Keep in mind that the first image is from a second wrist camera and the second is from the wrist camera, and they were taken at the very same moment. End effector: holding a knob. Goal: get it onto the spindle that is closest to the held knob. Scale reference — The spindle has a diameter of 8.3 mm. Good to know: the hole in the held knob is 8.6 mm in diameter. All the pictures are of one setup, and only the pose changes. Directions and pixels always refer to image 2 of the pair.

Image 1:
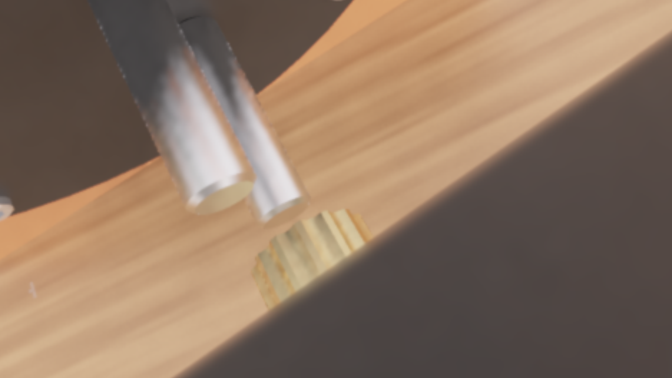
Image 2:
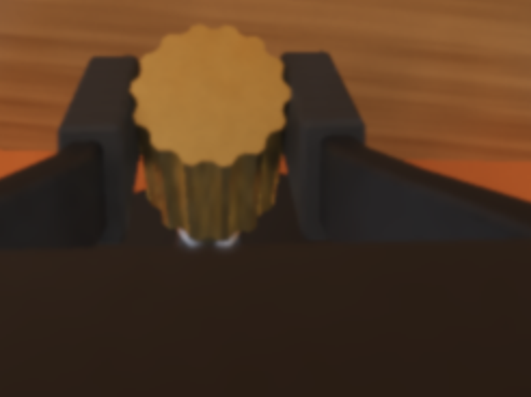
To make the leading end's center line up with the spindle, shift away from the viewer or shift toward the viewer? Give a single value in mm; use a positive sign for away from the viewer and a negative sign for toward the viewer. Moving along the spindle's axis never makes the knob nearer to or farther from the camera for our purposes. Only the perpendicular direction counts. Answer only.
-3
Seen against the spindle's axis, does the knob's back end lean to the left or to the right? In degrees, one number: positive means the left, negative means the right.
2
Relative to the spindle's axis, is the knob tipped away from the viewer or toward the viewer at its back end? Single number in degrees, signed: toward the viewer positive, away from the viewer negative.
14
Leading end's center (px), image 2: [211, 174]
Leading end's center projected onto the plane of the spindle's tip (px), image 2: [209, 197]

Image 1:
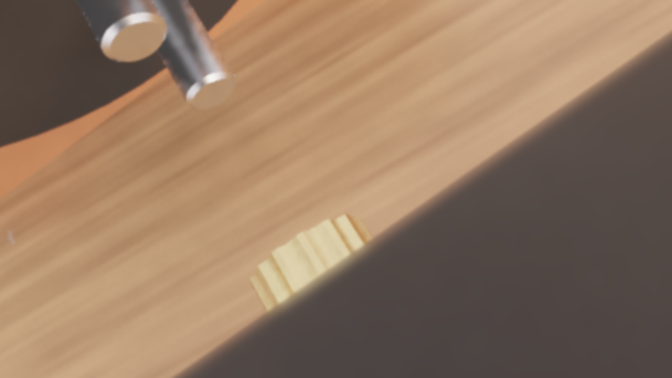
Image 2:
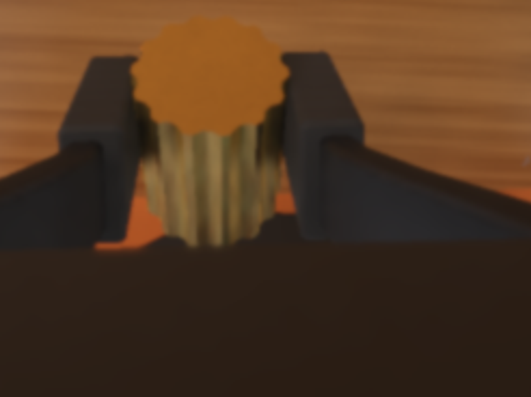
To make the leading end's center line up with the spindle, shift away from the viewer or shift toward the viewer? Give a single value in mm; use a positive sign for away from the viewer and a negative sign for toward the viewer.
0
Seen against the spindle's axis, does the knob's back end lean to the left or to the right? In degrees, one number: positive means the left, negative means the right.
0
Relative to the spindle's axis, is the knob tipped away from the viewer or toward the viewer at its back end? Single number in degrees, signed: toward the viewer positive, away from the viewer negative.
0
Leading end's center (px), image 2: [212, 184]
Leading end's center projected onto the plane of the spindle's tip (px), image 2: [214, 294]

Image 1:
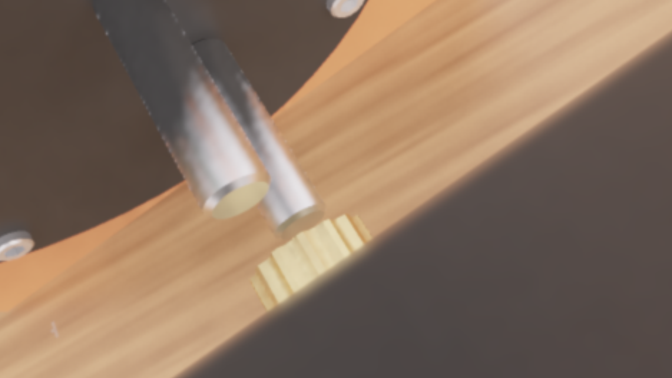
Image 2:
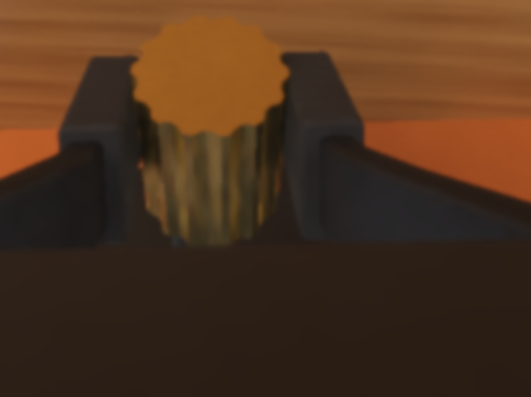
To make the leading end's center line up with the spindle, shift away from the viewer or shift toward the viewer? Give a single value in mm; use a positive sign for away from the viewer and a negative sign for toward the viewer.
0
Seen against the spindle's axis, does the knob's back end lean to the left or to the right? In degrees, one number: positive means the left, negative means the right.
0
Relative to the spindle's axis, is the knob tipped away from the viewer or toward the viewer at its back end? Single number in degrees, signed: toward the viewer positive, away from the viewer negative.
0
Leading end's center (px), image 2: [212, 184]
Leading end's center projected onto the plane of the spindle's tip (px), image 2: [212, 199]

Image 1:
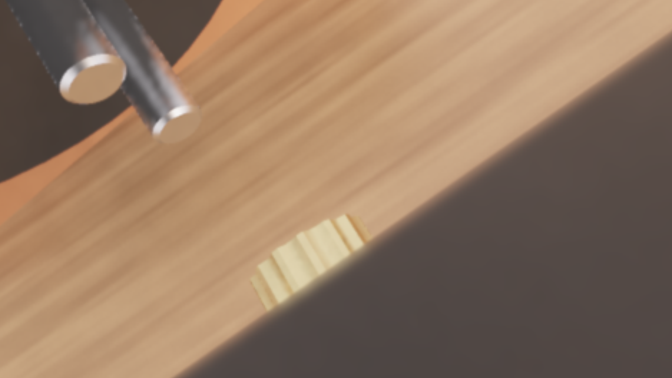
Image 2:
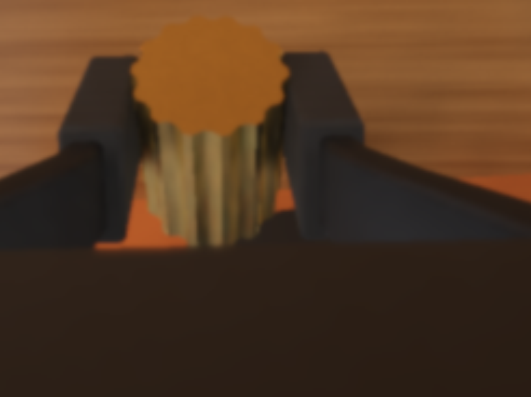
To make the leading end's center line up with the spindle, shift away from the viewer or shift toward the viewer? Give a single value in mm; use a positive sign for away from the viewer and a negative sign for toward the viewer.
-1
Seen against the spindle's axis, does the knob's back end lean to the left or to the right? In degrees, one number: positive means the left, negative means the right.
-4
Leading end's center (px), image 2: [212, 184]
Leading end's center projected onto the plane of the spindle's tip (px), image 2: [228, 290]
